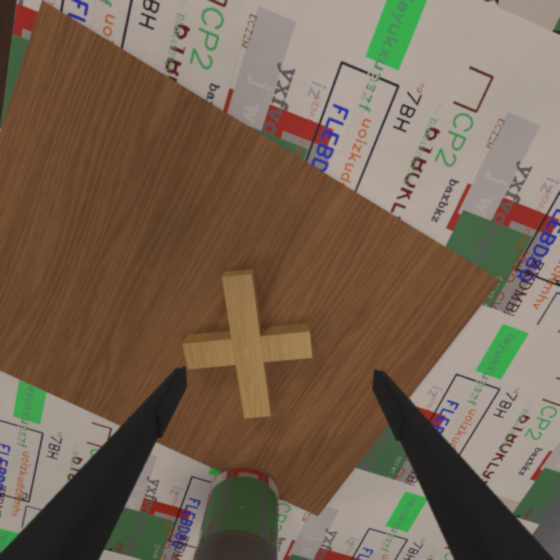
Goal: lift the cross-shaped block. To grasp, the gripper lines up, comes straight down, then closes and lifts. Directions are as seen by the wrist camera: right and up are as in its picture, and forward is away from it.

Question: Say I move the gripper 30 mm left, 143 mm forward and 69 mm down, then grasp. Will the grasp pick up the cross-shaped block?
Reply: Yes
